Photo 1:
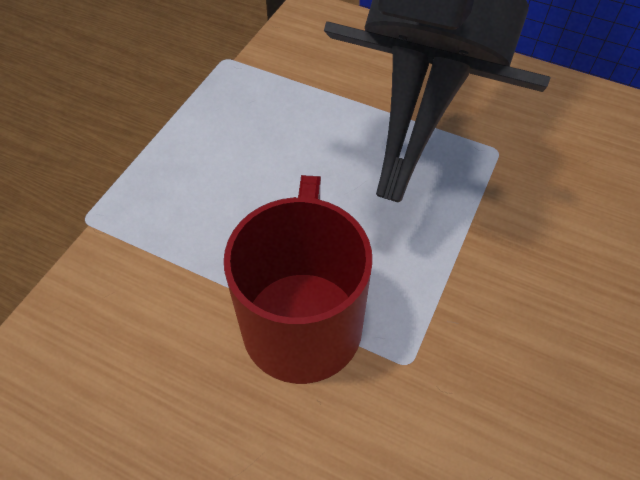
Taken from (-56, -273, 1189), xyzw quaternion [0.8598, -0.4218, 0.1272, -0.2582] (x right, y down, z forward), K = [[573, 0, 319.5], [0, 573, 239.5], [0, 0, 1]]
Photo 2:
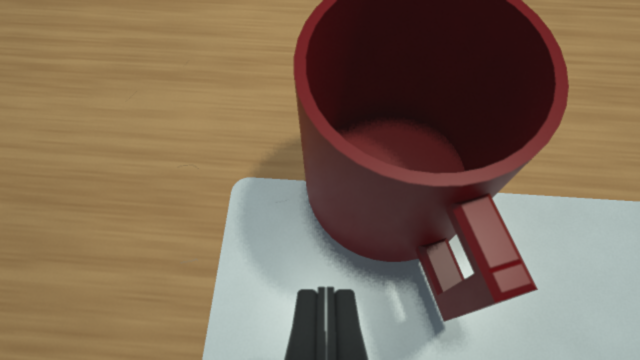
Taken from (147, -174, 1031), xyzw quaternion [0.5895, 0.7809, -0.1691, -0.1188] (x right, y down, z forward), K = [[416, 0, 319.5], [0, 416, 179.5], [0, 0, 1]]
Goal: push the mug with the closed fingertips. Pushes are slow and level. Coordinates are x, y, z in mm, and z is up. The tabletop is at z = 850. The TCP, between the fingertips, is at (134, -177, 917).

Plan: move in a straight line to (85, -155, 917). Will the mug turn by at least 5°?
Yes

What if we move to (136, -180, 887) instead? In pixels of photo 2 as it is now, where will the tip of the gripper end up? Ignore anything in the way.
(316, 325)

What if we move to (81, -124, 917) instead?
(549, 180)

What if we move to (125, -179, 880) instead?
(330, 294)
